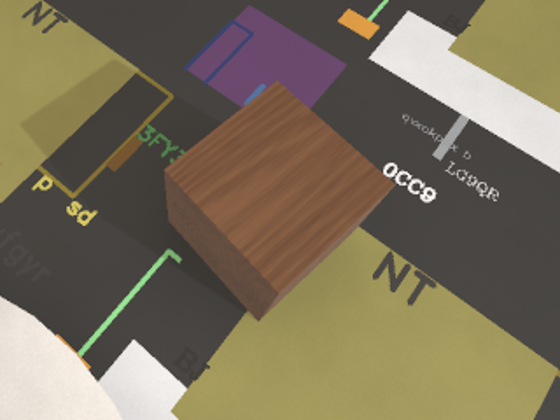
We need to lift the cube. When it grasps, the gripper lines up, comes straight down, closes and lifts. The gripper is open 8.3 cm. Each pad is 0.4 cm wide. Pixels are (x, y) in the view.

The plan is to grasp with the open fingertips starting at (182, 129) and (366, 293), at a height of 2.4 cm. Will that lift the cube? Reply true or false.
true
